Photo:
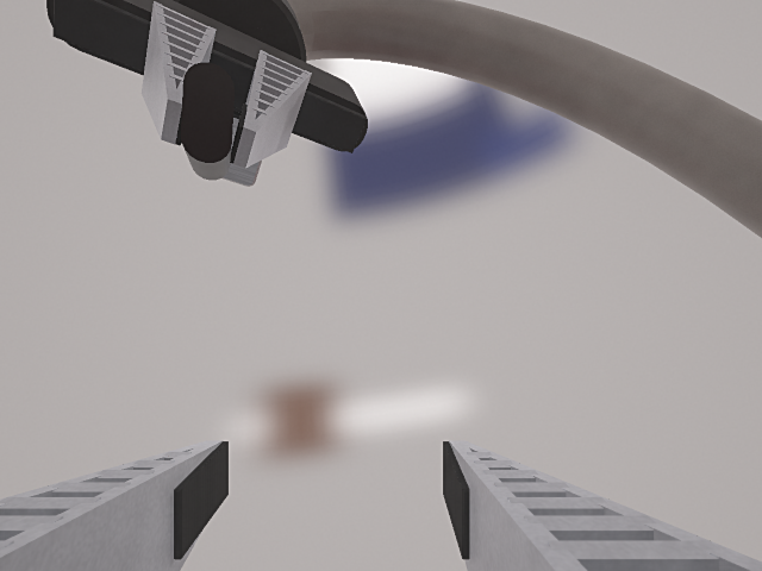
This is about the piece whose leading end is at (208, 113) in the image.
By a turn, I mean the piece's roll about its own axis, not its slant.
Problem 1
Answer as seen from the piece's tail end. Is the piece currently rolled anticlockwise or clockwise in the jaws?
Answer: Clockwise

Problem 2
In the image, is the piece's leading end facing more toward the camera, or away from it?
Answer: Toward

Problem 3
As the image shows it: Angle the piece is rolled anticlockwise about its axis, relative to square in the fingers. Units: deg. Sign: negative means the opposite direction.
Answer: +10.6

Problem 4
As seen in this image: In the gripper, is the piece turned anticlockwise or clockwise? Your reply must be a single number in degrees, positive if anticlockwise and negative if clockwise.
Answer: +10.6
